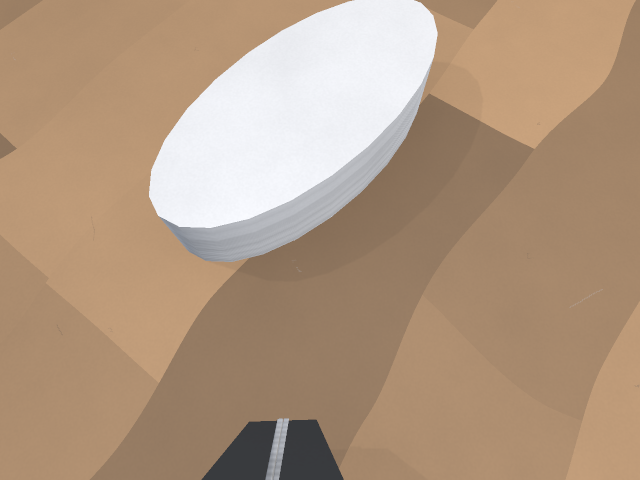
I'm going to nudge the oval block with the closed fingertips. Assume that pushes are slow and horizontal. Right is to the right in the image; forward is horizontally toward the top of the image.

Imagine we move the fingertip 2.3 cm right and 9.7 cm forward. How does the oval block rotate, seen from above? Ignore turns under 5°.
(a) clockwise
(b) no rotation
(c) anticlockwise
c

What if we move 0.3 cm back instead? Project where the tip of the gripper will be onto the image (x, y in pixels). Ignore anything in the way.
(283, 457)
